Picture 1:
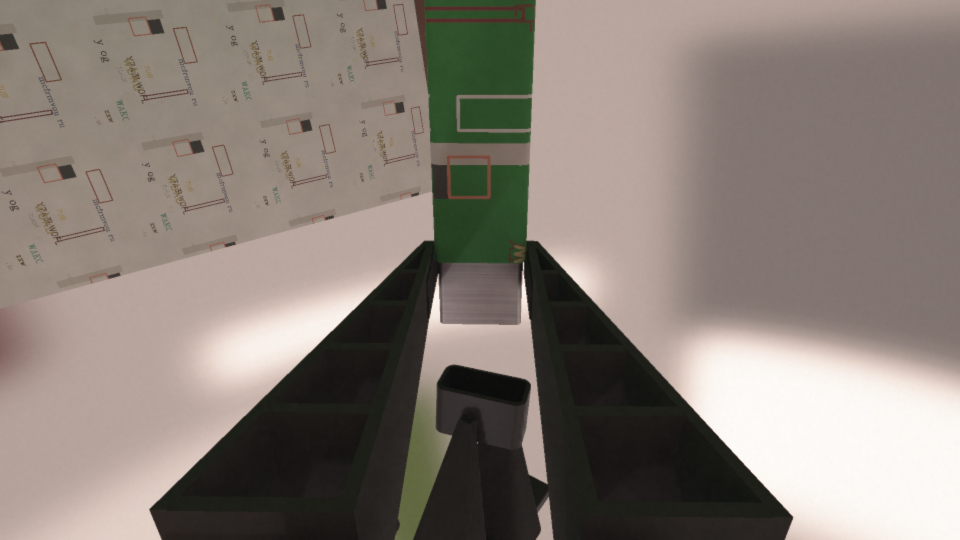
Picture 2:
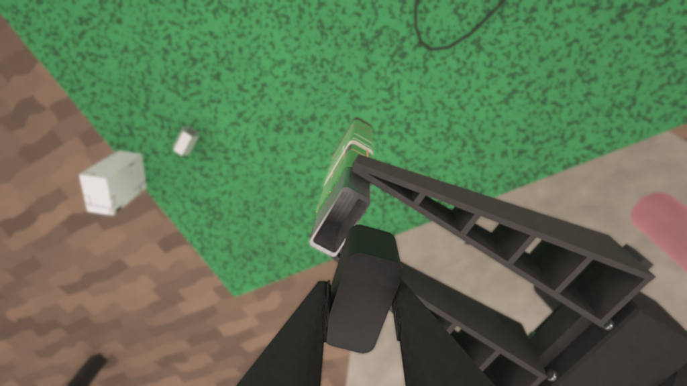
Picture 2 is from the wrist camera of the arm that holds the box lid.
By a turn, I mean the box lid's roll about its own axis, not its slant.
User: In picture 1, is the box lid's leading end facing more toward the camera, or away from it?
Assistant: toward
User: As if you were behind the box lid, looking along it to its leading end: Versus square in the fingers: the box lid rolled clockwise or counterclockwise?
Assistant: clockwise
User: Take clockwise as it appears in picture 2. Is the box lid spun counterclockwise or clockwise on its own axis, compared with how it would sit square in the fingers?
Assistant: clockwise
